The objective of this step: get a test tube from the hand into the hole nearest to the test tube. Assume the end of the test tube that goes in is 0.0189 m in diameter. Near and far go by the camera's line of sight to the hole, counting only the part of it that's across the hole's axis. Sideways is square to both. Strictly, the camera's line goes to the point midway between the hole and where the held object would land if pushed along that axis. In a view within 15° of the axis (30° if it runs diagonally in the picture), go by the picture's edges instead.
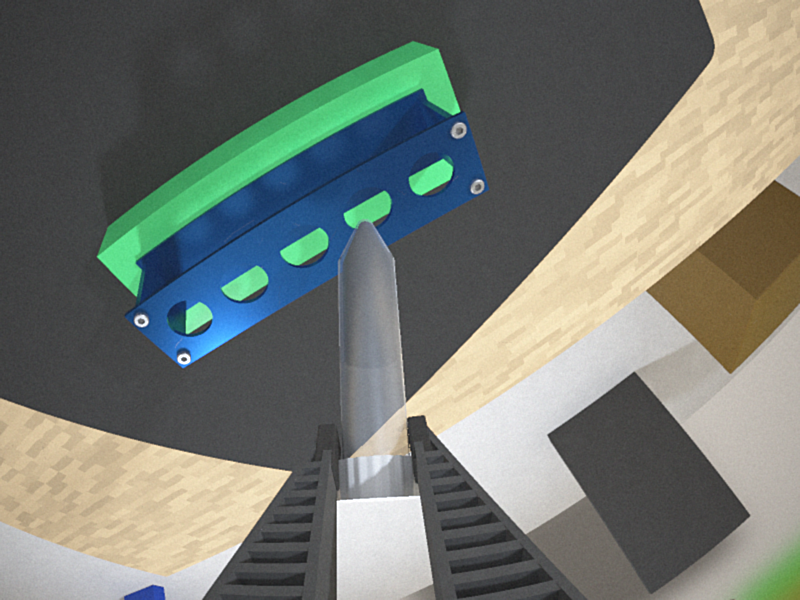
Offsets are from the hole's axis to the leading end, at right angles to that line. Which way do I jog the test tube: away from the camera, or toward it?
away

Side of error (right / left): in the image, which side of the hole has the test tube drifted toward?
Left

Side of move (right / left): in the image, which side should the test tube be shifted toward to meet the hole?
Right

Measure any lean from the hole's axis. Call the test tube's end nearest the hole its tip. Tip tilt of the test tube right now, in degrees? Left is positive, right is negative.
-23°

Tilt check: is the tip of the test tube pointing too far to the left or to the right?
right

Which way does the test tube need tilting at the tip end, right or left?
Left

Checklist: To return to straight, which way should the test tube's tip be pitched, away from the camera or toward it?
The tip should be pitched 14° away from the camera.

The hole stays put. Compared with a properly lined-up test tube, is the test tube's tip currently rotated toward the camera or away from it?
The tip is rotated 14° toward the camera.

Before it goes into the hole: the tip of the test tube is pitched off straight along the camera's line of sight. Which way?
Toward the lens
